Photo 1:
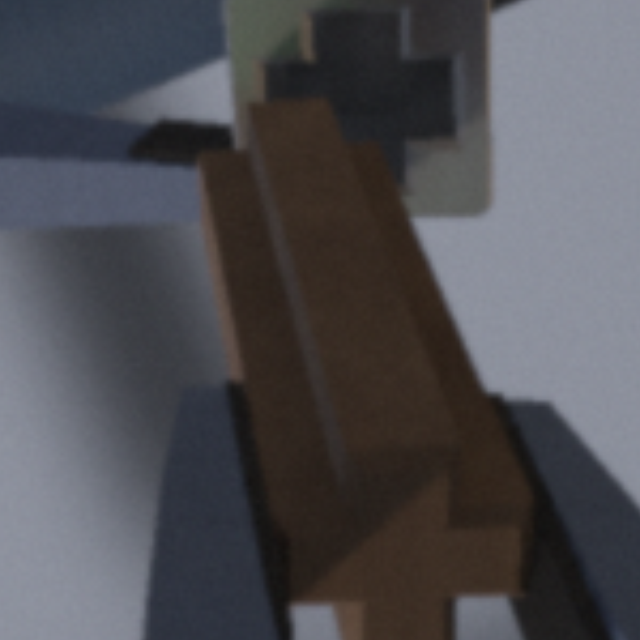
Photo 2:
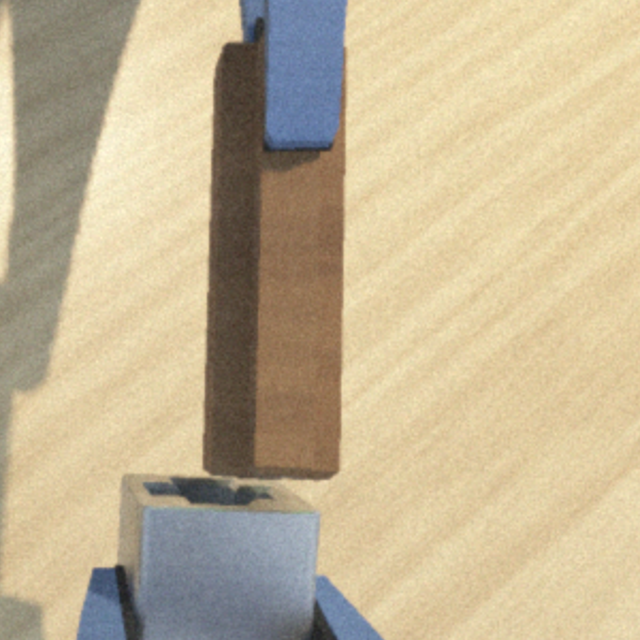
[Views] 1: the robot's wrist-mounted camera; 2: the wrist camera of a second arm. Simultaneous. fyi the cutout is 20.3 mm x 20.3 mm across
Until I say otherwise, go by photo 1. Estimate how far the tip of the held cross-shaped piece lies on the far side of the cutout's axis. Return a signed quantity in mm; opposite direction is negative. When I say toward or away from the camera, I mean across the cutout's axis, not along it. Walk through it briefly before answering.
Photo 1: leading end at [286, 177], cutout at [358, 104]
Photo 2: leading end at [268, 477], cutout at [213, 490]
Let g be the gap along the axis, d the offset away from photo 1's camera, and s the offset to the right in photo 1
s ≈ -6.1 mm
In photo 1 it looks 9.0 mm out along the axis: 0.39 g + 0.92 d + 0.04 s = 9.0
In photo 2 it looks 2.6 mm out along the axis: 0.98 g + 0.19 s = 2.6
Solving: g = 3.8 mm, d = 8.4 mm
=> 8.4
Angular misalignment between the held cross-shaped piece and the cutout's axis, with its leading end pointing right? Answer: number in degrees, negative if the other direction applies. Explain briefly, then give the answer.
Leading end at [286, 177]
50 mm back along its center line: [362, 427]
If it were straight, that would be at [229, 424]
The difference has a component of 130.9 px right
At about 12.09 px/mm, that's 130.9 / 12.09 = 10.8 mm
Its back end leans asin(10.8 / 50) = 12° that way, so its leading end points left
=> -12
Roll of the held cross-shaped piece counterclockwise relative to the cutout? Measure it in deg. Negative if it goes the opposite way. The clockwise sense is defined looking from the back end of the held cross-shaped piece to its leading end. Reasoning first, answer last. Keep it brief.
Across its leading end, its midline runs from [209, 182] to [364, 172]
Matched to the cutout, that would run from [209, 185] to [364, 169]
So it's rolled about 3° clockwise
=> -3
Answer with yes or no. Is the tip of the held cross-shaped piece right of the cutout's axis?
no
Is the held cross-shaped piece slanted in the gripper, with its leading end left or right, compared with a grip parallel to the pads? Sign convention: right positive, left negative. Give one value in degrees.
0
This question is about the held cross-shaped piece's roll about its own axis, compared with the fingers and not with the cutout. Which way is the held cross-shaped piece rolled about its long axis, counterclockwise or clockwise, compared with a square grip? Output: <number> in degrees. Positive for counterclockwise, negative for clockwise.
7
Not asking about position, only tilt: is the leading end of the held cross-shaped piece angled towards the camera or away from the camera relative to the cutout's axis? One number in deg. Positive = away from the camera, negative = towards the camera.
2
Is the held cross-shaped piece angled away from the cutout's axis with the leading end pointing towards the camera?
no
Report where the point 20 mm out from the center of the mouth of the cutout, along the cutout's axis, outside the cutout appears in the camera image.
[346, 182]
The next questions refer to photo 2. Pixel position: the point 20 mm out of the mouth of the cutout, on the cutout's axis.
[220, 368]
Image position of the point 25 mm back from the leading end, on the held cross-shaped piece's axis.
[272, 318]
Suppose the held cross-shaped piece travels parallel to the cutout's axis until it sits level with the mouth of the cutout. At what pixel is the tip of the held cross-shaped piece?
[267, 502]
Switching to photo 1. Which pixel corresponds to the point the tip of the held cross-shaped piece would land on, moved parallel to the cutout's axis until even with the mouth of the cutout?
[290, 163]
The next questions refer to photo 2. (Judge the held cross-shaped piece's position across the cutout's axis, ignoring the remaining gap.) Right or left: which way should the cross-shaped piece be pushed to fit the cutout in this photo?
It should be pushed to the left.
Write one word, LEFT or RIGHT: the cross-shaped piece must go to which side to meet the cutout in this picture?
LEFT
